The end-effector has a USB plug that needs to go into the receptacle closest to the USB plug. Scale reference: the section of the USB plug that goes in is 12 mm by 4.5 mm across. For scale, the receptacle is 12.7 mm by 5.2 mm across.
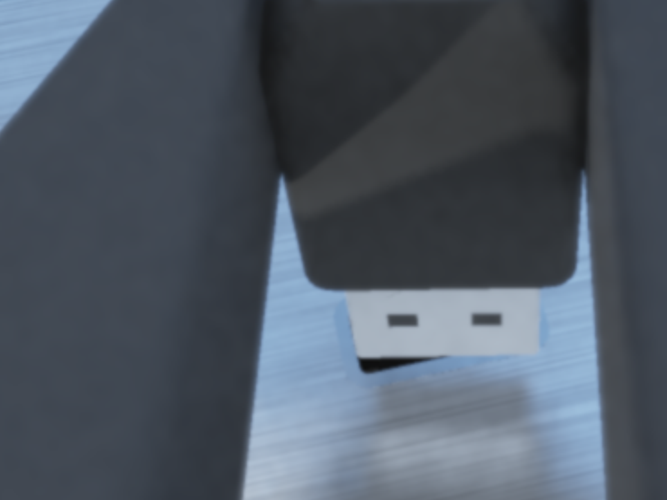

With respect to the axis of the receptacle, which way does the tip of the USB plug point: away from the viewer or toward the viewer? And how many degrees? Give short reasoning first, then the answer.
If it were straight, the USB plug would be seen about 23° from end-on
It's seen about 26° from end-on
Its rear end leans 26 - 23 = 3° away from the viewer, so its tip points toward the viewer
=> Toward, 3°
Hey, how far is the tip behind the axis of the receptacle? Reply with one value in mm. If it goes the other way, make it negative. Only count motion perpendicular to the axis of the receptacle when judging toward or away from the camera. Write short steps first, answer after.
Tip at (447, 326), receptacle at (441, 323)
Gap along the axis ≈ 7.5 mm
Pushed straight in, it lands at (450, 368)
Its miss has a component of 44.9 px toward the viewer
Scale that way ≈ 13.12 px/mm
Offset = 44.9 / 13.12 = 3.4 mm
=> -3.4
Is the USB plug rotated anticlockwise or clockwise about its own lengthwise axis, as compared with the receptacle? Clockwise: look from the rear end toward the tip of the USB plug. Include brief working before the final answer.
Across its tip, its midline runs from (357, 327) to (537, 325)
Matched to the receptacle, that would run from (359, 346) to (535, 307)
So it's rolled about 13° clockwise
=> Clockwise
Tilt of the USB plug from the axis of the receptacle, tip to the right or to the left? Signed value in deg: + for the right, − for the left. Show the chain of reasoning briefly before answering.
Tip at (447, 326)
30 mm back along its center line: (428, 75)
If it were straight, that would be at (434, 96)
The difference has a component of 5.3 px to the left
At about 19.49 px/mm, that's 5.3 / 19.49 = 0.3 mm
Its rear end leans asin(0.3 / 30) = 1° that way, so its tip points to the right
=> 1
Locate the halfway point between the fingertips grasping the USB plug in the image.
(429, 35)
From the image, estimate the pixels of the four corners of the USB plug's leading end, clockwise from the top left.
(358, 297), (537, 294), (538, 356), (356, 358)
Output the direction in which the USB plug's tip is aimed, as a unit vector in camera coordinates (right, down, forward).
[0.00, 0.49, 0.87]
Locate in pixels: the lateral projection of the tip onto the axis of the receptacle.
(438, 280)
